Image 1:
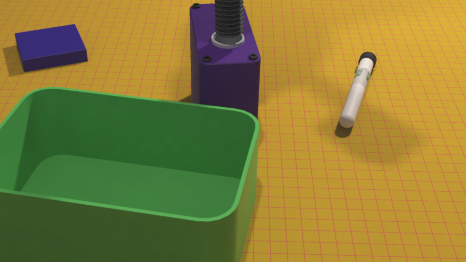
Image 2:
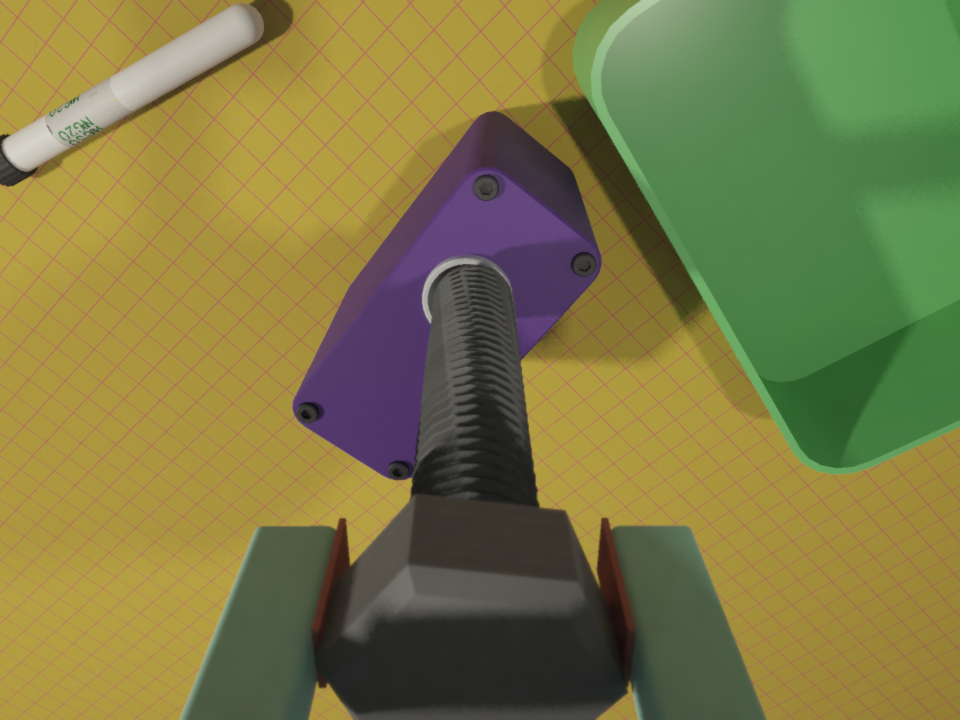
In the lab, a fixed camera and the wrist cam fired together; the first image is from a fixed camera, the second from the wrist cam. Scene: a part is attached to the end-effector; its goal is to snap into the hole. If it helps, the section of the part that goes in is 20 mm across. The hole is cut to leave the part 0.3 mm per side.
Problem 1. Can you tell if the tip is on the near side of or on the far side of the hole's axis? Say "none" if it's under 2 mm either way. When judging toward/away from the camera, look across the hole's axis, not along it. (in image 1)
near side

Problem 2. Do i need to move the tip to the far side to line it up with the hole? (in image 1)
yes

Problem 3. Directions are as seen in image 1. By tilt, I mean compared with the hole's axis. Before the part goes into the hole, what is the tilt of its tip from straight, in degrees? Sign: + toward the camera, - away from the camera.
-2°

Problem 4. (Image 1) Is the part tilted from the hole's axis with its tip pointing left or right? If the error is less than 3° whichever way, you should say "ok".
ok
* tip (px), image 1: (229, 31)
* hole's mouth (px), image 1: (227, 36)
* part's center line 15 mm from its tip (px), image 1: (229, 11)
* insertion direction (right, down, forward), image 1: [-0.02, 0.80, 0.59]
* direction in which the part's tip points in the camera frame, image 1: [0.00, 0.78, 0.62]
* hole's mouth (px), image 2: (467, 301)
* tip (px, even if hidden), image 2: (473, 300)
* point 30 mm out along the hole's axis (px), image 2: (461, 354)
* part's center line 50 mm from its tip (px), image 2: (473, 399)
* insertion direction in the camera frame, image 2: [0.03, -0.46, 0.89]
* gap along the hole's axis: 6.4 mm
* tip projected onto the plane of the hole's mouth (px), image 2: (474, 290)
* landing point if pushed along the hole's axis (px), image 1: (228, 39)

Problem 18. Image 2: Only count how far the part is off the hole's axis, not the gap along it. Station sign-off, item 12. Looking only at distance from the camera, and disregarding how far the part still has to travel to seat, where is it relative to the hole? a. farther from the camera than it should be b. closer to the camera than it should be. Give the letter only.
b
